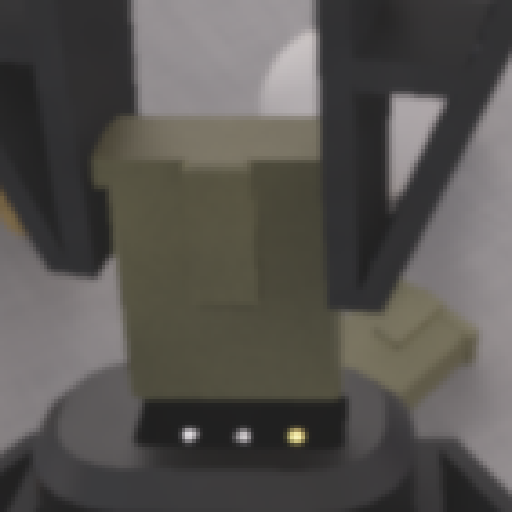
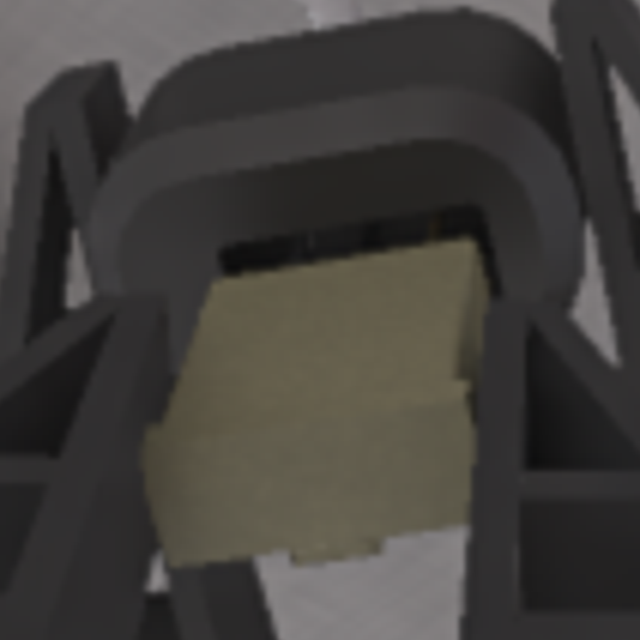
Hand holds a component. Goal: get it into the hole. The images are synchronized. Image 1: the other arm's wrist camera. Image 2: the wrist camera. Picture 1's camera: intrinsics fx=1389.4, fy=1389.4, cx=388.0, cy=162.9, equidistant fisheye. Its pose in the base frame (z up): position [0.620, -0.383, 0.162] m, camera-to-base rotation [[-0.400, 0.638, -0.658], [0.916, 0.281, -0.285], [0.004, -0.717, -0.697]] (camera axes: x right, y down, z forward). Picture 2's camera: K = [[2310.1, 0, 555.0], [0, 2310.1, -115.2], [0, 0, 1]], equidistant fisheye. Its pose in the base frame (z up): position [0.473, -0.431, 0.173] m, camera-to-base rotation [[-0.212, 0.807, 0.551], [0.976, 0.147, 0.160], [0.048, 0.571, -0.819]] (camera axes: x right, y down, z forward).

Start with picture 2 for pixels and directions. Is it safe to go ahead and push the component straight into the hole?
Yes. It's lined up and straight, so guide it straight in.
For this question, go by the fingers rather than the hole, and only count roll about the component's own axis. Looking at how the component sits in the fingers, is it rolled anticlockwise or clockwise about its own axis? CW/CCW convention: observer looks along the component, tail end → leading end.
anticlockwise
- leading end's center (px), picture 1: [239, 376]
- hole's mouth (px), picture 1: [242, 420]
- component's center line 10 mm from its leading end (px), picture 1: [231, 260]
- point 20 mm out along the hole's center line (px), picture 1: [227, 185]
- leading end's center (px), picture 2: [354, 309]
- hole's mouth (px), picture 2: [361, 278]
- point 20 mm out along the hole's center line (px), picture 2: [323, 450]
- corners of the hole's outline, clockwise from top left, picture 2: [214, 246], [482, 200], [508, 310], [245, 353]
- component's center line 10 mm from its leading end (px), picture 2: [334, 393]
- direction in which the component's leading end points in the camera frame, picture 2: [0.03, -0.28, 0.96]
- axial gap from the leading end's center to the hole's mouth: 4 mm
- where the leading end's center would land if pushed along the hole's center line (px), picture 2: [361, 278]
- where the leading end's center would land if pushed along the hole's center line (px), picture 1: [242, 420]
